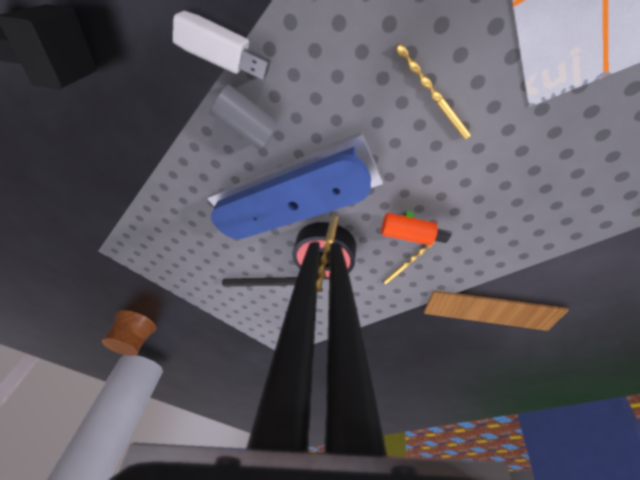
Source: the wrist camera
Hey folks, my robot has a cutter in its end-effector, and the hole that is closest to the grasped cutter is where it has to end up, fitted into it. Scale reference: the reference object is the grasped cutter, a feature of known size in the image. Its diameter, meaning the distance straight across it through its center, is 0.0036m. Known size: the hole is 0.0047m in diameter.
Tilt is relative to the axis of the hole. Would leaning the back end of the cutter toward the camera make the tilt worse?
Yes
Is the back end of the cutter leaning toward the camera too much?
Yes
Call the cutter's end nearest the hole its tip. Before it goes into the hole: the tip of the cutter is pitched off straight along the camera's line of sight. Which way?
Away from the lens
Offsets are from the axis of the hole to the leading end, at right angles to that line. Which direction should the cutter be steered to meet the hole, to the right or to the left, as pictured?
It should be steered to the left.
